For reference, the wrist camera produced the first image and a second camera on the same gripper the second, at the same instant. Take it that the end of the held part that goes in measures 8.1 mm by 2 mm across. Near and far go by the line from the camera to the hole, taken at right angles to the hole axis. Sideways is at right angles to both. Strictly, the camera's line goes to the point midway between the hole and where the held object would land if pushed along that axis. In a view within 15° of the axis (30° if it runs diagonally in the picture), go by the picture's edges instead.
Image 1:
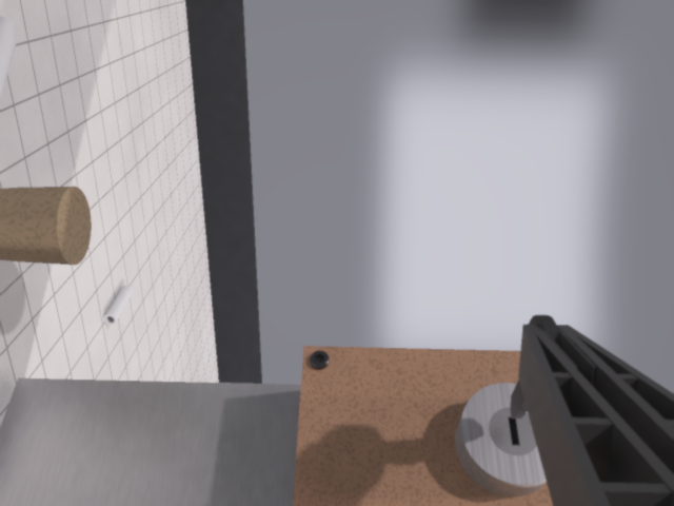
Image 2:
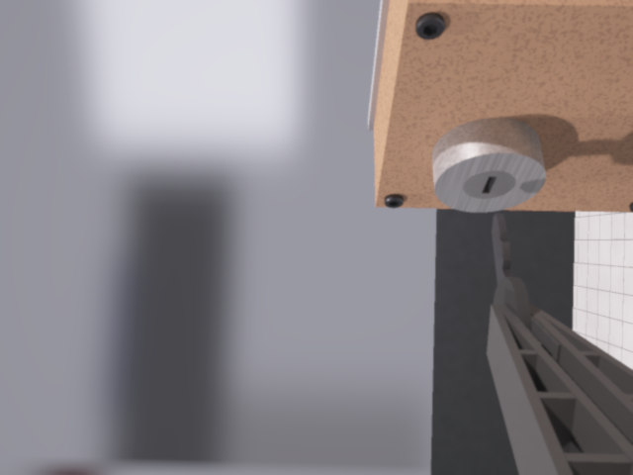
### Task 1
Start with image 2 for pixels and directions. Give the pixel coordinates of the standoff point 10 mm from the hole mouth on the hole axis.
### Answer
(493, 216)
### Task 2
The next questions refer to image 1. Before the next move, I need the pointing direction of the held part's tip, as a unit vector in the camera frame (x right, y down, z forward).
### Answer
[0.00, 0.63, 0.78]
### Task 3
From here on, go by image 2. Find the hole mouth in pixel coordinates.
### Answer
(489, 185)
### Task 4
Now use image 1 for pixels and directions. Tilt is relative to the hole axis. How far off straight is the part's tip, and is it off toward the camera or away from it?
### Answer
2°, toward the camera
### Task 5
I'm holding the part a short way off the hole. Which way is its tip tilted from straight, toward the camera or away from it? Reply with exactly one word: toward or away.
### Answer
toward
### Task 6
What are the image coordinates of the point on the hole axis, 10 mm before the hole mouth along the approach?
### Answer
(522, 417)
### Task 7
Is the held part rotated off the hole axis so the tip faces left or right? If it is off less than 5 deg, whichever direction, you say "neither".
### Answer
neither
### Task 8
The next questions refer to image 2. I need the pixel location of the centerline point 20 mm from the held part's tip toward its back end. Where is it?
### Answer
(506, 284)
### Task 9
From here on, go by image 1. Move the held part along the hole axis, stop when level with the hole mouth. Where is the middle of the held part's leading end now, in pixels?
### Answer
(507, 427)
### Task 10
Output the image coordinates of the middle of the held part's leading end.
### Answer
(514, 414)
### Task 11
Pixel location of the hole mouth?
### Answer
(513, 431)
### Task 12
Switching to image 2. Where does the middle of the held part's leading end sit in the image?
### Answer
(498, 215)
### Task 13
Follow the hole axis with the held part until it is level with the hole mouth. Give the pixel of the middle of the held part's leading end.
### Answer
(494, 187)
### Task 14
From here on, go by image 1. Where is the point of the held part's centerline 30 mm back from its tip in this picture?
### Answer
(542, 359)
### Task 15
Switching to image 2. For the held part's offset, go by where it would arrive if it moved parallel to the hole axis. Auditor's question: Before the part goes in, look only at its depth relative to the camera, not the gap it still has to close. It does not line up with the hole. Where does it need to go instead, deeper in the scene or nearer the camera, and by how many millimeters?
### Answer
Nearer the camera, 2 mm
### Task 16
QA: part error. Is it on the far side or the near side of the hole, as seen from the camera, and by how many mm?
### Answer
Far side, 2 mm
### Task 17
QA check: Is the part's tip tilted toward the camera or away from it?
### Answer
The tip is tilted 2° toward the camera.
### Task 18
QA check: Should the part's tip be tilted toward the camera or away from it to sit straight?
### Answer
The tip should be tilted 2° away from the camera.
